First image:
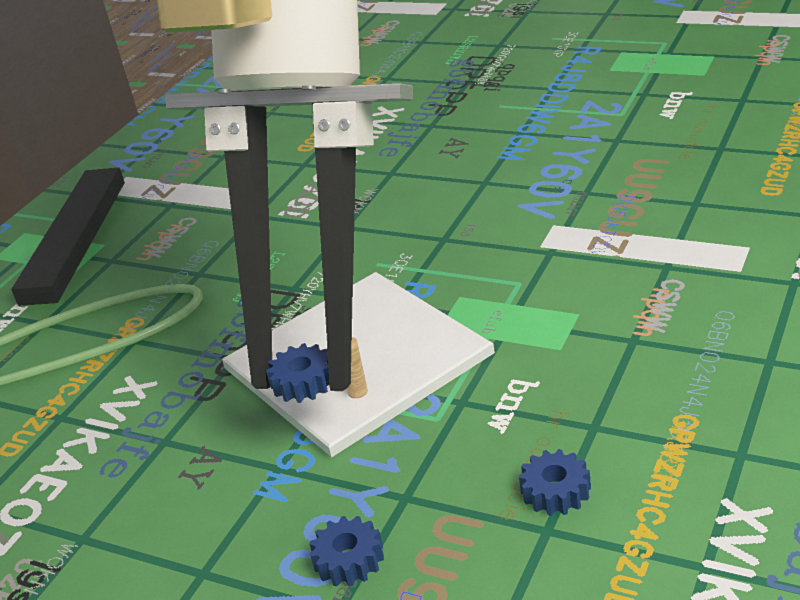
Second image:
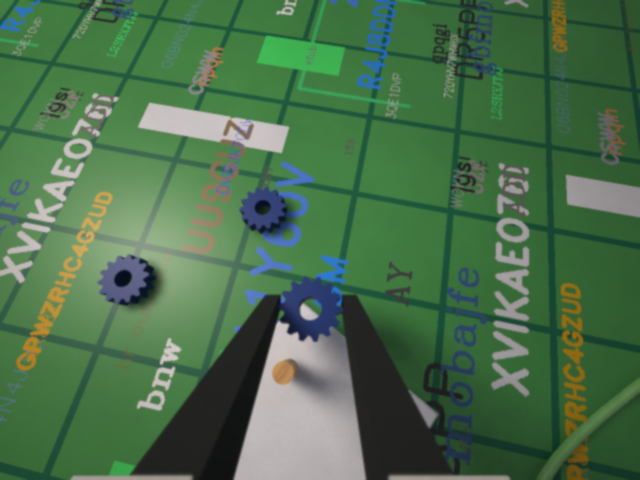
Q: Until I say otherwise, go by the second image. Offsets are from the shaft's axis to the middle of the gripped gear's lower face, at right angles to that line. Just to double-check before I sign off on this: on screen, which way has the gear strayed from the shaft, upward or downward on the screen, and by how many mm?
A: Upward, 25.6 mm
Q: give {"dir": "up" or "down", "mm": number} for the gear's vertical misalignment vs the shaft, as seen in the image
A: {"dir": "up", "mm": 25.6}
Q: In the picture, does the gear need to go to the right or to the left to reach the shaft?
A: It needs to go to the left.
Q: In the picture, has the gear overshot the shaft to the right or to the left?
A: It has overshot to the right.
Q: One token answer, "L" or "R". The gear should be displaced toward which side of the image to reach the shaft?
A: L
